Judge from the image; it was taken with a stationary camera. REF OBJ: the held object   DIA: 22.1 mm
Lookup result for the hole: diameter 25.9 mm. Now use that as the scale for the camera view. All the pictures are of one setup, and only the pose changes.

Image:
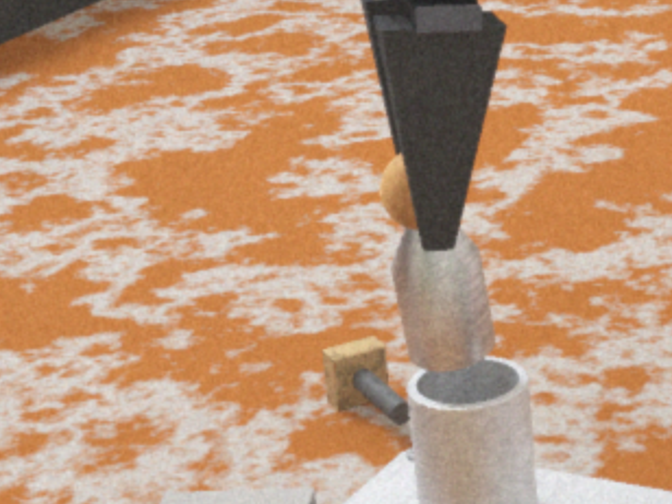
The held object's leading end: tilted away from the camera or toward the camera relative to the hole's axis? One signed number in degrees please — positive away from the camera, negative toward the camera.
8.3
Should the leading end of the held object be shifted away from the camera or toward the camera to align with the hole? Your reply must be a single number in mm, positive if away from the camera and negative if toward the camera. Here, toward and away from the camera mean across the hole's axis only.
-2.2
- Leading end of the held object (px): (452, 347)
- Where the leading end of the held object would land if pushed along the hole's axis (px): (455, 378)
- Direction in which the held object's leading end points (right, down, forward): [0.15, 0.91, 0.38]

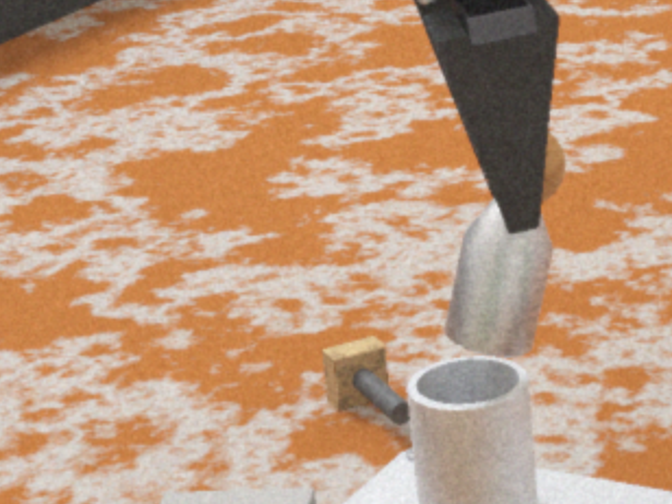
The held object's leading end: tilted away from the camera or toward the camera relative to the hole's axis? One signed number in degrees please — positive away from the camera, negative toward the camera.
-3.5
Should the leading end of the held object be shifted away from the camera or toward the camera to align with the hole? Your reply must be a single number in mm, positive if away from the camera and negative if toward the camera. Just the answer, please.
5.2
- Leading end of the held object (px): (487, 340)
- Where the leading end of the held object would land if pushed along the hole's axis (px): (491, 388)
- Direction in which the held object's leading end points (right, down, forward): [-0.20, 0.97, 0.16]

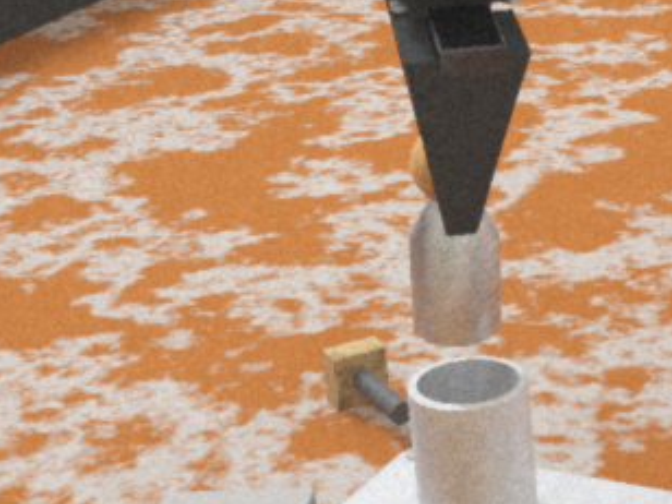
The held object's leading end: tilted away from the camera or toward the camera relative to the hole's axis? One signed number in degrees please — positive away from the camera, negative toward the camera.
9.5
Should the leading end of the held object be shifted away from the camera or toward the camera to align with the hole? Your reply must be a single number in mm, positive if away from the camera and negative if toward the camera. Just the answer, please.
-3.5
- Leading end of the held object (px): (457, 323)
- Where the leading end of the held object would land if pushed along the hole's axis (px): (461, 375)
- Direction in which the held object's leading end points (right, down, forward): [0.01, 0.92, 0.39]

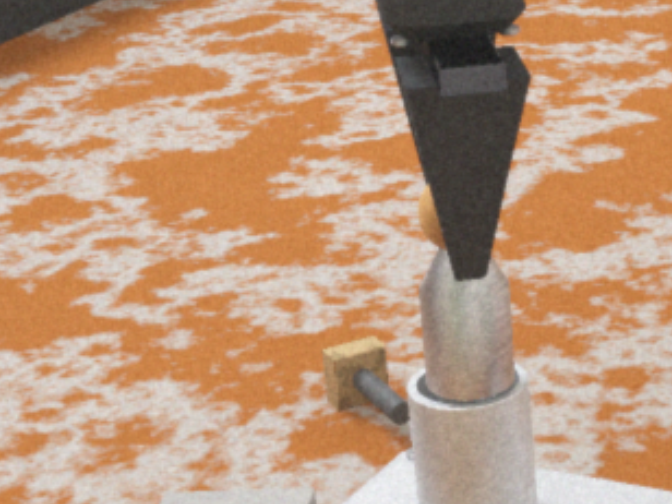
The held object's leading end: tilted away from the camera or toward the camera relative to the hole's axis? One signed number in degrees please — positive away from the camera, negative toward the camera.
2.0
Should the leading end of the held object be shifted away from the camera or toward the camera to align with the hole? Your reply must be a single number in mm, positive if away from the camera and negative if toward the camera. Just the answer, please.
2.7
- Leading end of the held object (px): (470, 380)
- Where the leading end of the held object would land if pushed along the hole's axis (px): (471, 385)
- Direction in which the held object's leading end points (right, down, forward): [0.05, 0.96, 0.27]

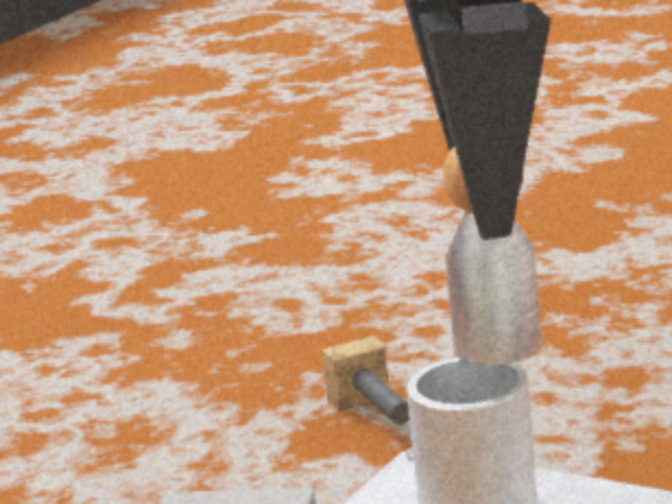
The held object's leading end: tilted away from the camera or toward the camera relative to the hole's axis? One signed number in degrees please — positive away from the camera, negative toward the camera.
-3.4
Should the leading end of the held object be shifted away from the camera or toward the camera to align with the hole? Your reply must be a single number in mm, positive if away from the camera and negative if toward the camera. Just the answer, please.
-1.5
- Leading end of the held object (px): (498, 349)
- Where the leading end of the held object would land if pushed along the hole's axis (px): (500, 375)
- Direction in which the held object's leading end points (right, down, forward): [0.08, 0.98, 0.18]

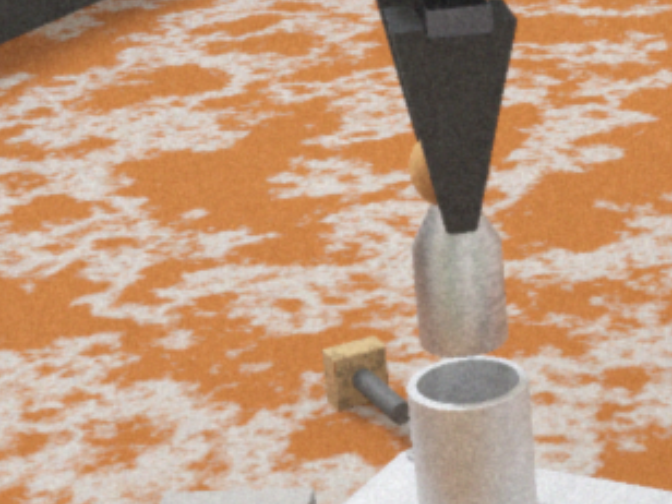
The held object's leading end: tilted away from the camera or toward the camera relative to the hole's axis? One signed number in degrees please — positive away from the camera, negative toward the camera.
0.0
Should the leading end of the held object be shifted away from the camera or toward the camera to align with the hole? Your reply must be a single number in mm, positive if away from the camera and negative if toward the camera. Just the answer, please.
0.0
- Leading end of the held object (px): (464, 339)
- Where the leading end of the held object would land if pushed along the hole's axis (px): (467, 381)
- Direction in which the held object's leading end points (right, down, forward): [0.07, 0.97, 0.24]
